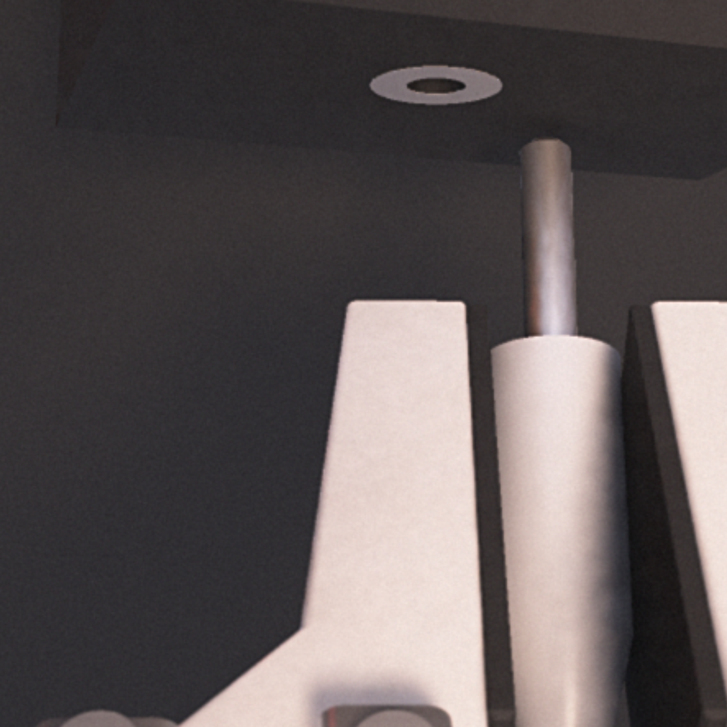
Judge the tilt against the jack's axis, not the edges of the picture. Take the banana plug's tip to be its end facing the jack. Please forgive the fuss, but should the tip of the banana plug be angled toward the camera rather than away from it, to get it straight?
Yes

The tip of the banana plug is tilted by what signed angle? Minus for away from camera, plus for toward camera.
-13°

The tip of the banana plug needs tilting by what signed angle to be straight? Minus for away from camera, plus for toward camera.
+13°

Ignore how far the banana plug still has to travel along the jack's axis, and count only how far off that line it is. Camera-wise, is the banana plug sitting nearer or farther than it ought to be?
farther

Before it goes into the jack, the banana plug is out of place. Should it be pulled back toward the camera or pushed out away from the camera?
Pulled back

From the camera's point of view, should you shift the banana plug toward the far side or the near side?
The near side

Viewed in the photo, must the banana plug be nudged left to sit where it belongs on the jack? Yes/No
Yes

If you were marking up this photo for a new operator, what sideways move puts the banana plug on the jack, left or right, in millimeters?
Left, 8 mm

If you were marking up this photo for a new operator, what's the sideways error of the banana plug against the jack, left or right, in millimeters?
Right, 8 mm
